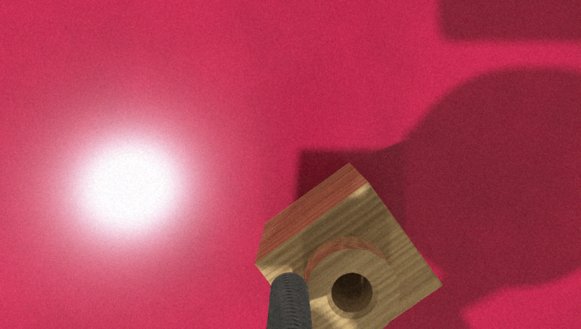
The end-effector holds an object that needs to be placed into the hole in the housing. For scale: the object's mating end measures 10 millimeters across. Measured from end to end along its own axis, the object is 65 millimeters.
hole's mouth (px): [352, 294]
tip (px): [289, 289]
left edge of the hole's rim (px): [331, 297]
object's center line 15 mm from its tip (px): [289, 313]
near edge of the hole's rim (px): [349, 274]
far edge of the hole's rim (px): [355, 314]
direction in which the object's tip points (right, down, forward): [-0.01, -0.10, 1.00]
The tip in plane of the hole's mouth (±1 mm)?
yes
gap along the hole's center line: 0 mm
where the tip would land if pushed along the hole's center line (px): [289, 289]
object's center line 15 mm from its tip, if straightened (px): [288, 314]
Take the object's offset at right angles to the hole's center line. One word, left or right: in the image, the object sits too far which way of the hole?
left
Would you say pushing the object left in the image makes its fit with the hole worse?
Yes
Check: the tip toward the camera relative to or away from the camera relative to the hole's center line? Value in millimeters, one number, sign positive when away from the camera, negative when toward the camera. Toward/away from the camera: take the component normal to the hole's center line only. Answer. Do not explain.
-4
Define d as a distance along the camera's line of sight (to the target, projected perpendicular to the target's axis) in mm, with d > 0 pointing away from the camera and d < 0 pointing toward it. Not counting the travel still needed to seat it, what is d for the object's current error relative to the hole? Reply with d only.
-4
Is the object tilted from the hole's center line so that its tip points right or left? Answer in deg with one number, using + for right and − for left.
-1
